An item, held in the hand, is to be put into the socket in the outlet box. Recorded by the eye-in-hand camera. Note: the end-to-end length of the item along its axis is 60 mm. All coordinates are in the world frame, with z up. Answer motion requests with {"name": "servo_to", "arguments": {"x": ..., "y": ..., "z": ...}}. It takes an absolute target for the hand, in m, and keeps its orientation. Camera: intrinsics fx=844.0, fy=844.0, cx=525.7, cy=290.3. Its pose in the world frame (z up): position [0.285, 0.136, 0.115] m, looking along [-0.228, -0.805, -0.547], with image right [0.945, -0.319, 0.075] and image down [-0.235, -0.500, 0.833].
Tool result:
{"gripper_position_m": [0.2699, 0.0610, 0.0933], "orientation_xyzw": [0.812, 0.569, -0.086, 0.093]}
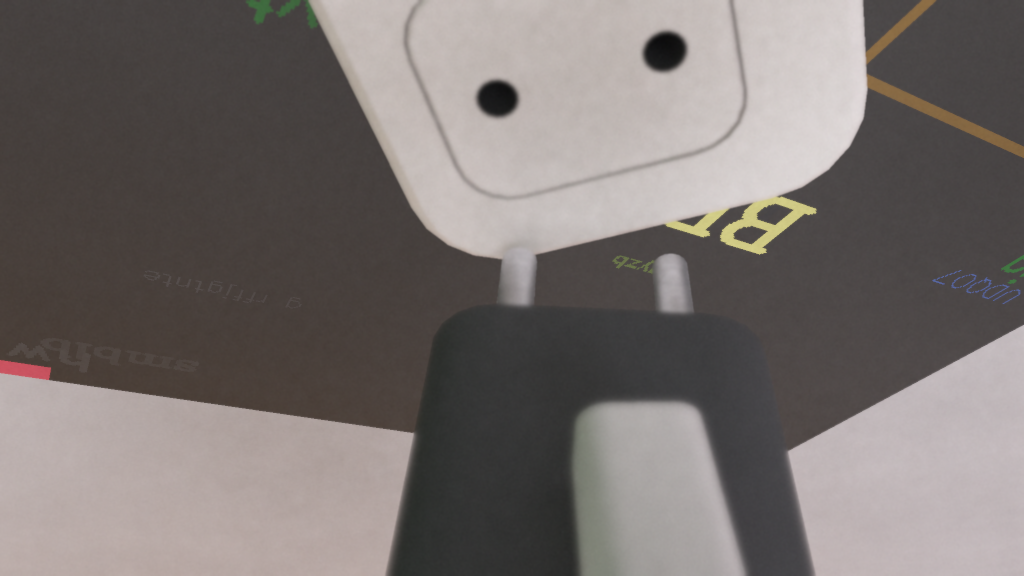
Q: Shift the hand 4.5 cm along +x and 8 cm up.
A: {"name": "servo_to", "arguments": {"x": 0.3149, "y": 0.0610, "z": 0.1733}}

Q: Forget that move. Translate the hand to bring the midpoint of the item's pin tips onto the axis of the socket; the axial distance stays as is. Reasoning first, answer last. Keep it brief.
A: Now at [0.2699, 0.0610, 0.0933]
Move by [0.0054, 0.0233, -0.0066]
x: 0.2699 + 0.0054 = 0.2753
y: 0.0610 + 0.0233 = 0.0843
z: 0.0933 - 0.0066 = 0.0867
Answer: {"name": "servo_to", "arguments": {"x": 0.2753, "y": 0.0843, "z": 0.0867}}
